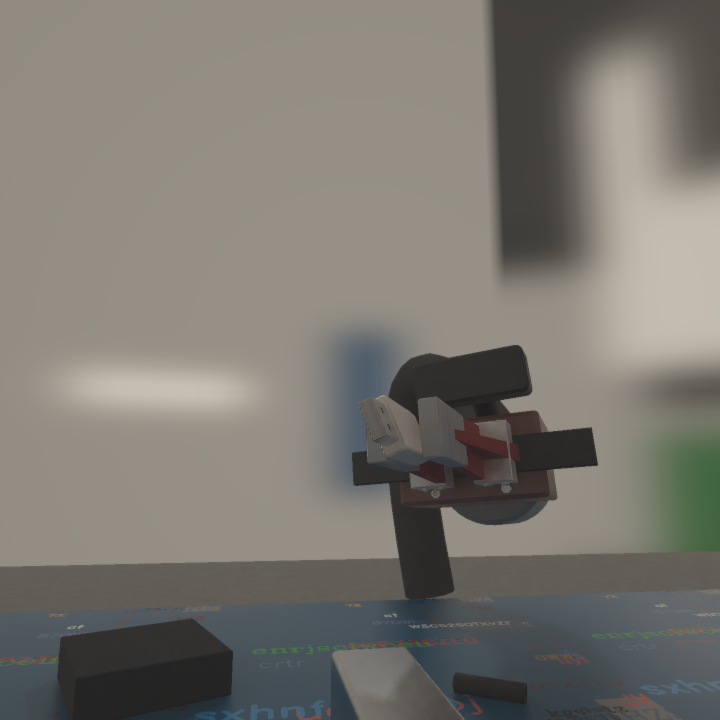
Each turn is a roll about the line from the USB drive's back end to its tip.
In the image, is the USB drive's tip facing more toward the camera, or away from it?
Toward

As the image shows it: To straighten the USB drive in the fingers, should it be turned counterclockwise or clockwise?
Clockwise
